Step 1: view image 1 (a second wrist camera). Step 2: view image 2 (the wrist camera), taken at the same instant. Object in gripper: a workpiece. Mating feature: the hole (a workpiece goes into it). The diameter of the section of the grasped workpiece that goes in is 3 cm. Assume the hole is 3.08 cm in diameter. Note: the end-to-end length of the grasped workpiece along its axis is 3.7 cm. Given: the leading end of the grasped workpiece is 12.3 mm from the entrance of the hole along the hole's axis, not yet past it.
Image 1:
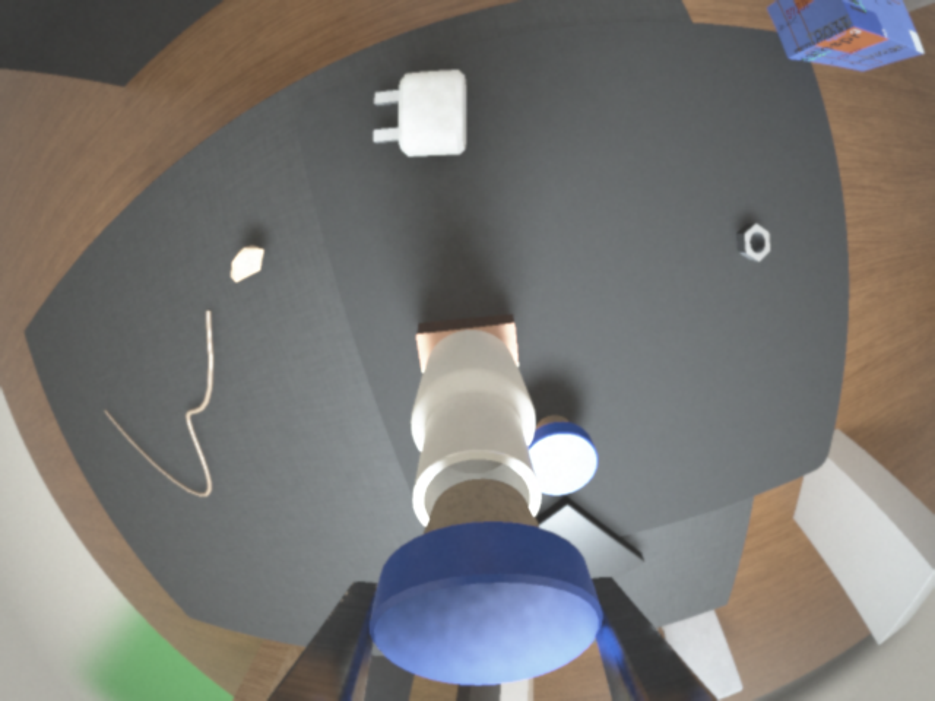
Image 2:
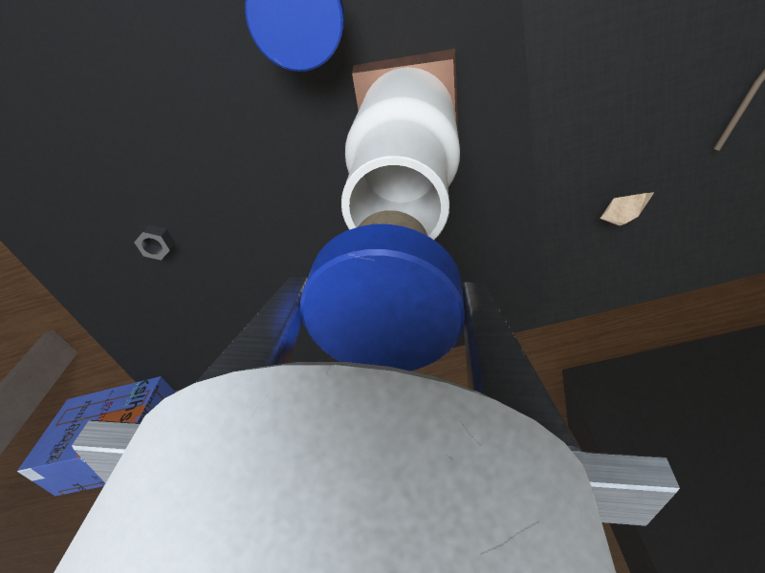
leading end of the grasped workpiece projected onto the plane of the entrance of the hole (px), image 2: (393, 225)
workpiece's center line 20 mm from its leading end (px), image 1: (483, 577)
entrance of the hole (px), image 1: (477, 503)

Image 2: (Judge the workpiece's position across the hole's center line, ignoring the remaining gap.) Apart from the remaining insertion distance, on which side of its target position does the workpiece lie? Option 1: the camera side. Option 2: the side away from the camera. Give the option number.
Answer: 2

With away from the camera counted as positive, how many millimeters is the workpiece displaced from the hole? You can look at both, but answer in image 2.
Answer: 6 mm
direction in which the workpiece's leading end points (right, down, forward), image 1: [0.00, -0.30, 0.95]

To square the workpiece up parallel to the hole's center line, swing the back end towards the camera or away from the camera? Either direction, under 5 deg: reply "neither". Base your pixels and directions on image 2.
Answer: neither
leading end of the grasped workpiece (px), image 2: (391, 243)
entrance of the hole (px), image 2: (394, 209)
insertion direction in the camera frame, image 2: [0.09, -0.61, 0.79]
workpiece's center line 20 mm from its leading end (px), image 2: (386, 281)
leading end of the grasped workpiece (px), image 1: (480, 516)
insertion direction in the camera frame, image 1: [0.00, -0.30, 0.95]
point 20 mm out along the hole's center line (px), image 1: (479, 554)
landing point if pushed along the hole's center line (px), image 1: (478, 486)
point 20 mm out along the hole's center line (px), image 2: (390, 240)

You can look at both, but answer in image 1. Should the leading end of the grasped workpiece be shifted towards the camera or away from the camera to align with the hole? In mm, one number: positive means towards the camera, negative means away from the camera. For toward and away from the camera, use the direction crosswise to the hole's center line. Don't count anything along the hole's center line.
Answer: -6
